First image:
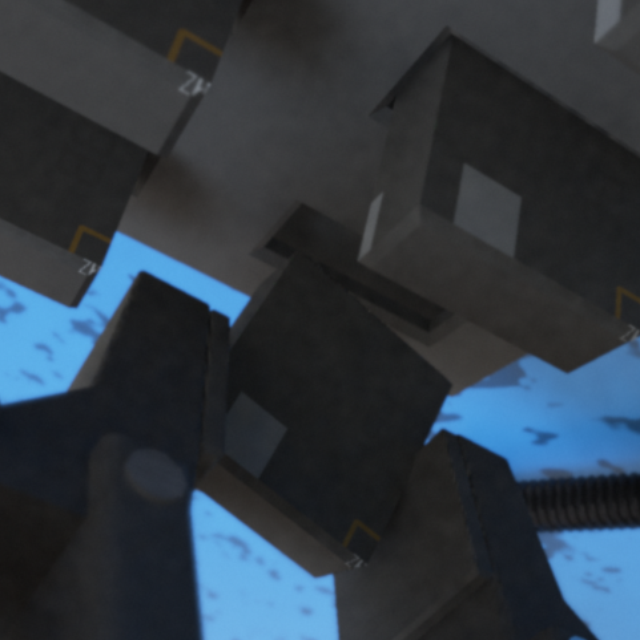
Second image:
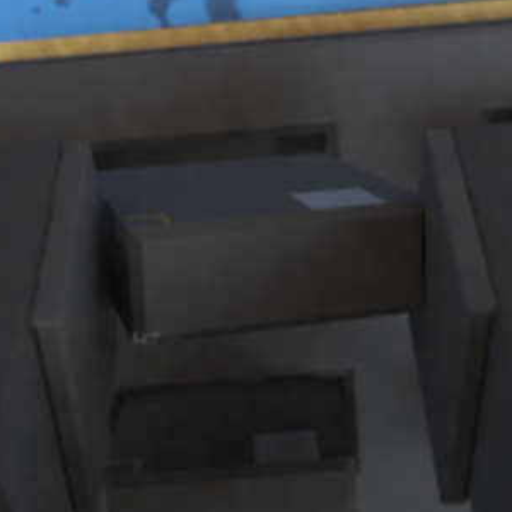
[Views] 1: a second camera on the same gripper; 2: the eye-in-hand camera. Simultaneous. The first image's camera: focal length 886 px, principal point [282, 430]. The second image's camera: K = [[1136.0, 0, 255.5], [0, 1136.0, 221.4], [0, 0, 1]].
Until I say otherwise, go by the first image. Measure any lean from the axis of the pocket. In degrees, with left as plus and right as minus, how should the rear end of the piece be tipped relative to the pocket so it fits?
-14°
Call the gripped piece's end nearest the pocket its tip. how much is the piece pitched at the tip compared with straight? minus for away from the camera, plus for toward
-6°
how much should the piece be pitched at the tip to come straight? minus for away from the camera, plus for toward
+6°
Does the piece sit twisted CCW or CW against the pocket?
It sits twisted 3° CW.
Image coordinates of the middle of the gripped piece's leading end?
[358, 329]
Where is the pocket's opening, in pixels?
[368, 280]
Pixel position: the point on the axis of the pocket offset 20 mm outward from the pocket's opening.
[339, 413]
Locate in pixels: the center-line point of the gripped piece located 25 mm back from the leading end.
[268, 484]
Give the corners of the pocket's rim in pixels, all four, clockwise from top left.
[300, 209], [477, 305], [427, 340], [261, 254]
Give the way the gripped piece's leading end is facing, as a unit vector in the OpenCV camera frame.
[0.44, -0.74, 0.51]
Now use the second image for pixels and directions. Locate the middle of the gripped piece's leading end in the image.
[208, 206]
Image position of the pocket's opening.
[211, 191]
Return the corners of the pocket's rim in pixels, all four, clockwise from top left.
[88, 153], [326, 133], [333, 228], [99, 248]
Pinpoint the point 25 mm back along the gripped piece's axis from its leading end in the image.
[274, 262]
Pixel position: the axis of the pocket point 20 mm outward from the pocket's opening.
[204, 236]
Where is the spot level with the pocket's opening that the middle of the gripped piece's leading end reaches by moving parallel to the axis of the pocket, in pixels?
[210, 191]
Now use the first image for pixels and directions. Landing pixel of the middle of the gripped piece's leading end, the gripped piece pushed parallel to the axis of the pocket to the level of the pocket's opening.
[369, 280]
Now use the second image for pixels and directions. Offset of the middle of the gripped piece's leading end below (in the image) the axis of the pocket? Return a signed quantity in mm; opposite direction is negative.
-0.1
